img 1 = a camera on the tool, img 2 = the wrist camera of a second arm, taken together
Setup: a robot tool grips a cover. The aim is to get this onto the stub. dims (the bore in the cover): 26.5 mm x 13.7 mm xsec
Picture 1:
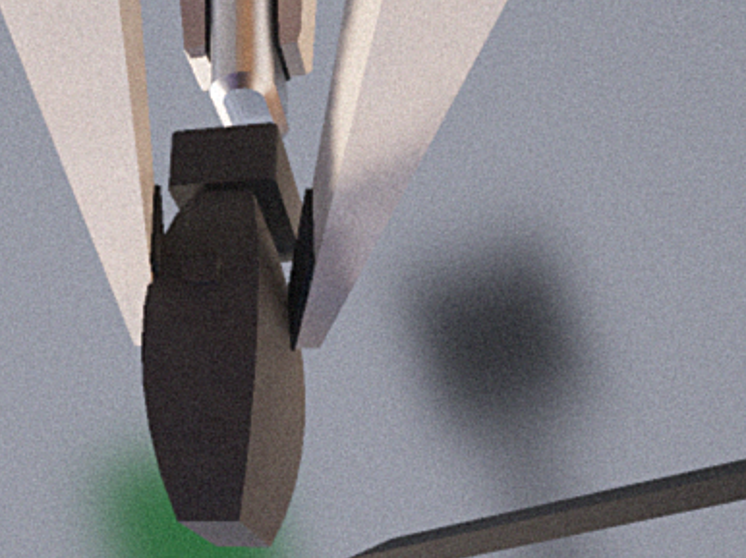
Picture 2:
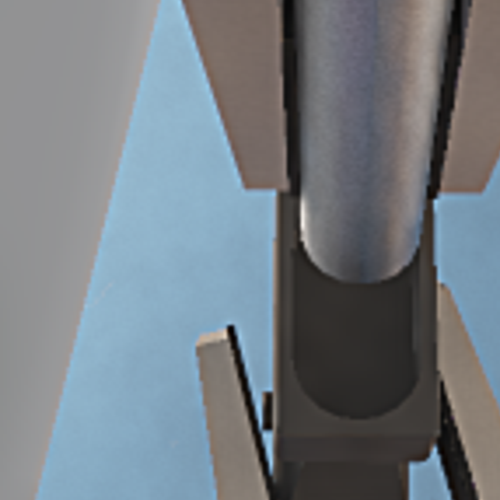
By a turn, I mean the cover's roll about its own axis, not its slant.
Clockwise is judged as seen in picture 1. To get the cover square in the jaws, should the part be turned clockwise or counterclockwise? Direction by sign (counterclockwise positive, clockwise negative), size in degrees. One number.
-14

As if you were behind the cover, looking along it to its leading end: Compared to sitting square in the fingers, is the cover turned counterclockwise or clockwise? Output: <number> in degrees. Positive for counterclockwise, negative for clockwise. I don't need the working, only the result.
+14

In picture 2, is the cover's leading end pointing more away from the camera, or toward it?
toward
